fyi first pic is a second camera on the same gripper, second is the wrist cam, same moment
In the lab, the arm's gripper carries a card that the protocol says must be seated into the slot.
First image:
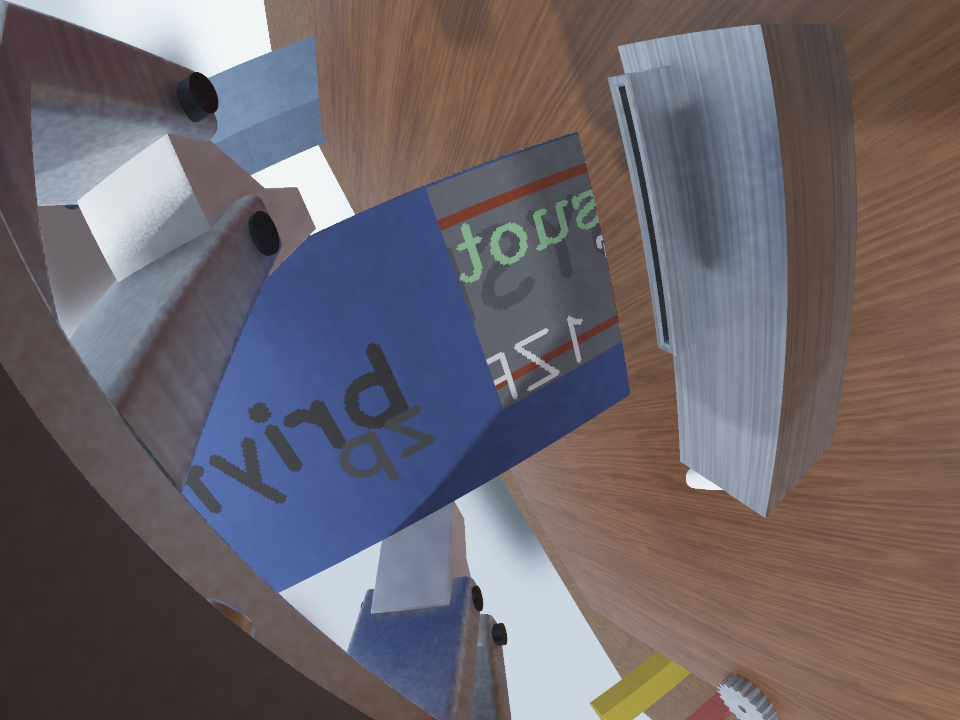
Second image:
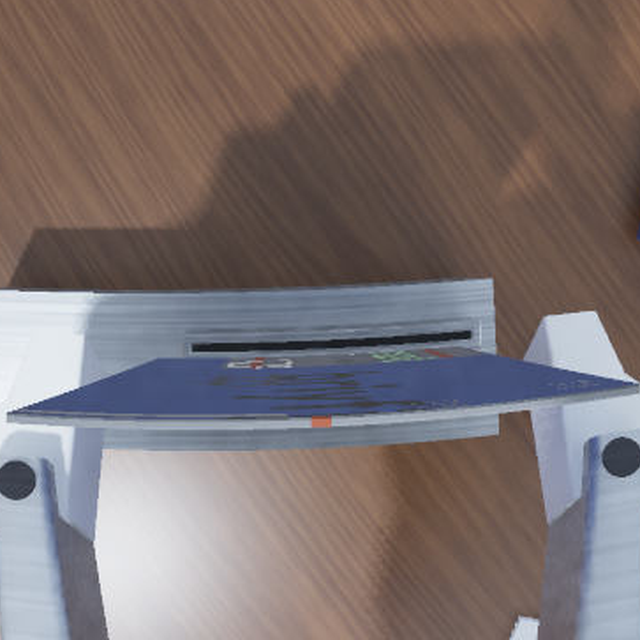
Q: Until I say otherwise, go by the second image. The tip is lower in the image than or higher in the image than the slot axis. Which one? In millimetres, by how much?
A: lower, 1.3 mm
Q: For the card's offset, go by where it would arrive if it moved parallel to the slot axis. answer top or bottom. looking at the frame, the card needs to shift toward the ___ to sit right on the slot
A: top
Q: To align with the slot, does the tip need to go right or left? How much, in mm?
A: right, 4.9 mm
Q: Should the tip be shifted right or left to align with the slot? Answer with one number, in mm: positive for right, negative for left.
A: +4.9
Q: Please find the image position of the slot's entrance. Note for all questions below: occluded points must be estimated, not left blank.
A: x=332, y=344
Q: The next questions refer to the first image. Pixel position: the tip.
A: x=609, y=277
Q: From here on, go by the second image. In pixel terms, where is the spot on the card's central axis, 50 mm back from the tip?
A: x=316, y=382
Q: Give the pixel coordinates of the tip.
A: x=308, y=358
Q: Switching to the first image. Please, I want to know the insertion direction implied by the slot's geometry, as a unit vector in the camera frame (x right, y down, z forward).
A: [0.84, -0.47, 0.27]
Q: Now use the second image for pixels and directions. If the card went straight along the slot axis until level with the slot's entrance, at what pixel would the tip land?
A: x=307, y=351
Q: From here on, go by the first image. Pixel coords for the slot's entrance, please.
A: x=648, y=227
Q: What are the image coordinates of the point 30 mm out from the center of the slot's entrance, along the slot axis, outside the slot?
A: x=523, y=290
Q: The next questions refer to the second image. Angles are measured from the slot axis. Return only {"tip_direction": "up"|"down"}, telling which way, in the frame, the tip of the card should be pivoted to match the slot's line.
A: {"tip_direction": "up"}
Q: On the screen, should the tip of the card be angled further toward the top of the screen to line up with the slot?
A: Yes
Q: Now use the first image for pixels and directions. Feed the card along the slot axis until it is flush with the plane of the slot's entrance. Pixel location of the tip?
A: x=656, y=251
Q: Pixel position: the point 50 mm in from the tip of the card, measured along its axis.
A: x=355, y=409
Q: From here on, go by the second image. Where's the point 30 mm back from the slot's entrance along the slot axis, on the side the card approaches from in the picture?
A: x=341, y=360
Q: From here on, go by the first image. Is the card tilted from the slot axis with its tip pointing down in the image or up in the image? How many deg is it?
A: down, 1 degree
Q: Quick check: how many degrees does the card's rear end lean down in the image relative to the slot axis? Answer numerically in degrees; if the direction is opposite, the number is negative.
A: -1
